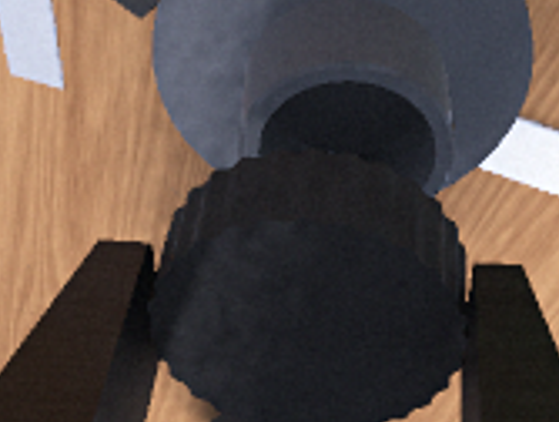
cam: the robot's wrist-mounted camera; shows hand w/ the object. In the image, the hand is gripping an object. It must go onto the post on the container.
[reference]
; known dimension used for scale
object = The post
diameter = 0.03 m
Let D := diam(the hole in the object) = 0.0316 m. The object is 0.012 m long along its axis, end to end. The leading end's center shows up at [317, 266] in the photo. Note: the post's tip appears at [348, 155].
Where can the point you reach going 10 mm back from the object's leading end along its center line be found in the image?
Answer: [310, 326]
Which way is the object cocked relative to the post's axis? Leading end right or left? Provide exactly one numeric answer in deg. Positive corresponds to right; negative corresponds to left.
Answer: +4
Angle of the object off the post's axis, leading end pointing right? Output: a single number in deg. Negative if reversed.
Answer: +4
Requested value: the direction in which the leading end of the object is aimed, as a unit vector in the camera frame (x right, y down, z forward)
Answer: [0.00, -0.69, 0.72]
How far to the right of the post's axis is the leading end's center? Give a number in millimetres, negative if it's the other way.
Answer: -4.1
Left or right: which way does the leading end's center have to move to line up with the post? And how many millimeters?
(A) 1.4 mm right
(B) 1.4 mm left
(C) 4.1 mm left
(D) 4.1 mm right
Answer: D
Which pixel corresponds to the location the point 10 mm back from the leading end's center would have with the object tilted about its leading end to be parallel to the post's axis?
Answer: [317, 326]
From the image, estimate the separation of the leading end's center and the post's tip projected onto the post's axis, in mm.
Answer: 22.1
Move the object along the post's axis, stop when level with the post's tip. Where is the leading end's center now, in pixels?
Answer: [318, 155]
